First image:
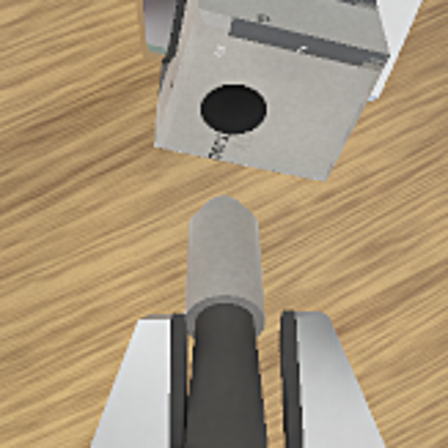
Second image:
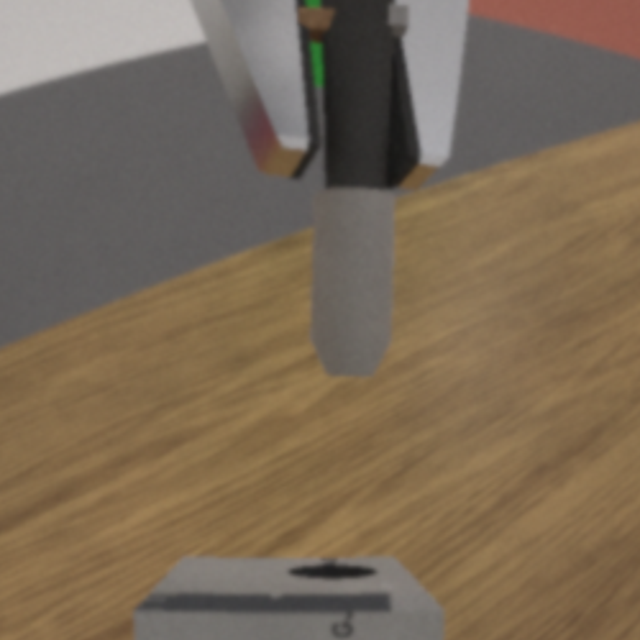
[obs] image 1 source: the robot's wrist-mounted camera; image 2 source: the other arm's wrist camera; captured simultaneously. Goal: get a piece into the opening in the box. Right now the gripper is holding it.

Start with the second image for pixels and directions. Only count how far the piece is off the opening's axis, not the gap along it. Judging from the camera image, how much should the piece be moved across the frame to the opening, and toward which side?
1.9 mm toward the left
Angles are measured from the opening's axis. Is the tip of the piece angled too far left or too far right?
Too far left
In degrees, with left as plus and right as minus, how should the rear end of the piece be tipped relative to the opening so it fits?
+2°
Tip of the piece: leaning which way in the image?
Left
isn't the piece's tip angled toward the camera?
no
